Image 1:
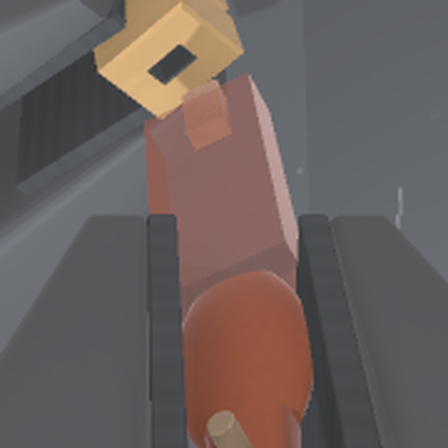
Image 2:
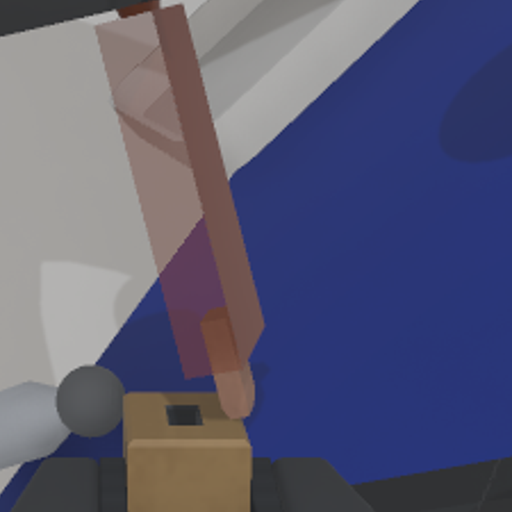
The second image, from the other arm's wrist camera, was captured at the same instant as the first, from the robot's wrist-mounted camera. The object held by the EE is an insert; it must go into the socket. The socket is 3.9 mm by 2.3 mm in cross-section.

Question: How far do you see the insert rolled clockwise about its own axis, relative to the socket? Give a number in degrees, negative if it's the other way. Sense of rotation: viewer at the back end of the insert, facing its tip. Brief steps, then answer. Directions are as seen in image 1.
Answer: Across its tip, its midline runs from [191, 97] to [215, 86]
Matched to the socket, that would run from [193, 100] to [213, 83]
So it's rolled about 17° clockwise
=> 17

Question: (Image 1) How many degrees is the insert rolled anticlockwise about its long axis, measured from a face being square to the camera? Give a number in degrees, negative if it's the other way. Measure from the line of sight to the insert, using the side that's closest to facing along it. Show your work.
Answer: Across its tip, its midline runs from [191, 97] to [215, 86]
Square to the camera, that would run from [189, 93] to [216, 89]
So it's rolled about 19° anticlockwise
=> 19

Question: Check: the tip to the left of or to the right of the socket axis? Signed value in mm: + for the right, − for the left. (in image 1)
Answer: 2.1

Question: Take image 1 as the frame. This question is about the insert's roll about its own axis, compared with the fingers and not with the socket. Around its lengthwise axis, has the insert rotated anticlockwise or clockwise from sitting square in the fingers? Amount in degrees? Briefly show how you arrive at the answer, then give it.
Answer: Across its tip, its midline runs from [191, 97] to [215, 86]
Square in the fingers, that would run from [189, 91] to [216, 91]
So it's rolled about 28° anticlockwise
=> 28° anticlockwise

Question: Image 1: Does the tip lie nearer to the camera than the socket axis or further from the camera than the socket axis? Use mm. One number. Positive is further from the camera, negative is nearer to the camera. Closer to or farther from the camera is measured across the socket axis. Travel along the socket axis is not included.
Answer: 4.0

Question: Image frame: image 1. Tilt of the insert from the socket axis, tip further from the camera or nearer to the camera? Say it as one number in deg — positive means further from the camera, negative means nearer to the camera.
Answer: 14

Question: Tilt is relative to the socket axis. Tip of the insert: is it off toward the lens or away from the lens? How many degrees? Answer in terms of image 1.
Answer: Away from the lens, 14°
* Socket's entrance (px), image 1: [172, 64]
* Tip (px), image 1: [203, 91]
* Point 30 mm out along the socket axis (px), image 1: [243, 317]
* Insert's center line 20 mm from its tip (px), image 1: [219, 206]
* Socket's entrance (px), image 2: [183, 415]
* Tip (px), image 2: [242, 411]
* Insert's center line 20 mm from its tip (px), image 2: [178, 161]
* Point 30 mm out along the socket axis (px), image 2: [187, 26]
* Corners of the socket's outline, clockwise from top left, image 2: [167, 406], [196, 406], [200, 424], [170, 424]
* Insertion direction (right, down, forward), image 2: [0.00, 0.99, 0.11]
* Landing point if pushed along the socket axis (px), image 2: [242, 415]
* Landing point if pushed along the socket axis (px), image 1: [202, 89]
